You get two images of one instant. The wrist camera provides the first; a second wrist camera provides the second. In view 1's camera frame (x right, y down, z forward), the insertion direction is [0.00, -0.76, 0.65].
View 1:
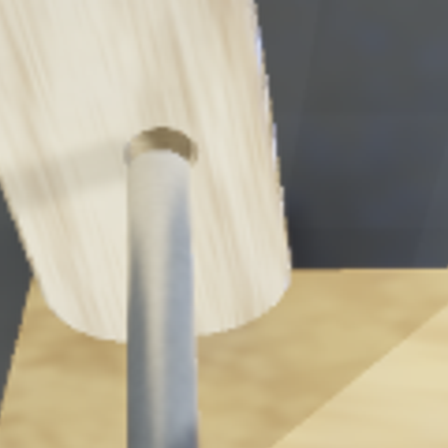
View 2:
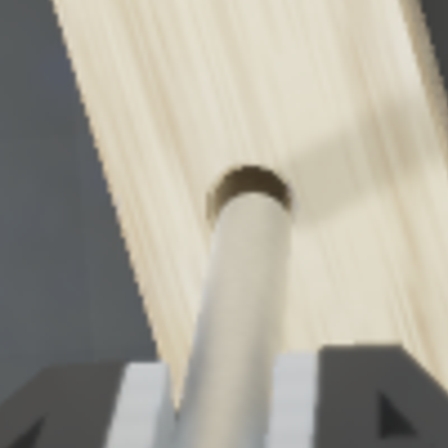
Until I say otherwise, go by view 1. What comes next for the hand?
Move the gripped round peg 0.9 mm further from the camera. Then push it straight in.
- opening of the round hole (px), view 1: (160, 153)
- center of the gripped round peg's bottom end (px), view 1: (158, 172)
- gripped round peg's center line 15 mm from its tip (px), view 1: (160, 307)
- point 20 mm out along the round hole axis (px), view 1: (169, 333)
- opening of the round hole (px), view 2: (251, 206)
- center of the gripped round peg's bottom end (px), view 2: (253, 231)
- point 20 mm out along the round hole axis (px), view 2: (228, 311)
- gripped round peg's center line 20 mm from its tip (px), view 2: (238, 342)
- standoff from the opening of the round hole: 3.0 mm
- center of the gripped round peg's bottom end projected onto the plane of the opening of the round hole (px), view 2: (256, 217)
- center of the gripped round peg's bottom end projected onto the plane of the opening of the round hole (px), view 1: (157, 147)
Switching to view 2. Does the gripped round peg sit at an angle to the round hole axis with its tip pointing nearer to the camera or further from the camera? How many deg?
further, 1°
